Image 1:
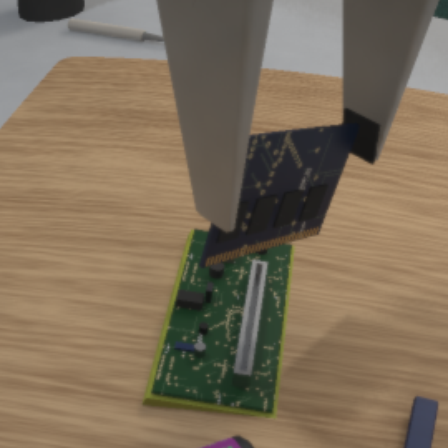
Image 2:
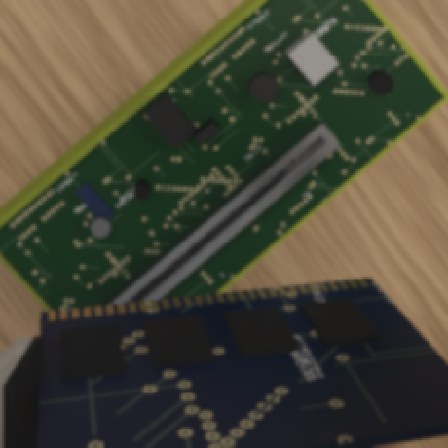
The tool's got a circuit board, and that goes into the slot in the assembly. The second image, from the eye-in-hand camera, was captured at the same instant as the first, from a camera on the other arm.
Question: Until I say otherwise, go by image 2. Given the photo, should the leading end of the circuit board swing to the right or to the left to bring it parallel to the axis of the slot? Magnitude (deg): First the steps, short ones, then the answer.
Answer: Leading end at [213, 297]
30 mm back along its center line: [250, 381]
If it were straight, that would be at [214, 381]
The difference has a component of 36.0 px to the right
At about 6.57 px/mm, that's 36.0 / 6.57 = 5.5 mm
Its rear end leans asin(5.5 / 30) = 11° that way, so its leading end points to the left
Answer: right, 11°
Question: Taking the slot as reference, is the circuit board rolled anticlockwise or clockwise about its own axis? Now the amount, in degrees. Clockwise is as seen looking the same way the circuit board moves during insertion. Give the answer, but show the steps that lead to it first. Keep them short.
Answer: Across its leading end, its midline runs from [46, 315] to [365, 281]
Matched to the slot, that would run from [89, 414] to [331, 186]
So it's rolled about 40° clockwise
Answer: clockwise, 40°
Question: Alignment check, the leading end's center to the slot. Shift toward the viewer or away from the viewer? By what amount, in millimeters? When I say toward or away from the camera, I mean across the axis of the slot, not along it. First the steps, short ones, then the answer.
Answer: Image 2: leading end at [213, 297], slot at [217, 231]
Image 1: leading end at [263, 248], slot at [251, 312]
Let g be the gap along the axis, d the offset away from image 2's camera, and s the offset to the right in image 2
s ≈ -1.1 mm
In image 2 it looks 11.9 mm out along the axis: 0.34 g + 0.94 d + 0.01 s = 11.9
In image 1 it looks 23.7 mm out along the axis: 0.75 g - 0.42 d + 0.52 s = 23.7
Solving: g = 32.8 mm, d = 0.8 mm
Answer: toward, 0.8 mm
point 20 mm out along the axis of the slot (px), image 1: [258, 273]
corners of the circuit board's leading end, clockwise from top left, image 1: [201, 265], [313, 233], [316, 235], [204, 268]
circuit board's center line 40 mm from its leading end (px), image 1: [296, 152]
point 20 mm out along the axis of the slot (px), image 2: [218, 265]
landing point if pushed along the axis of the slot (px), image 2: [212, 235]
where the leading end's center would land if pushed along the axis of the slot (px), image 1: [251, 315]
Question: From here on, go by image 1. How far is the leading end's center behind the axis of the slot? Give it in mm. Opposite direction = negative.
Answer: -1.4
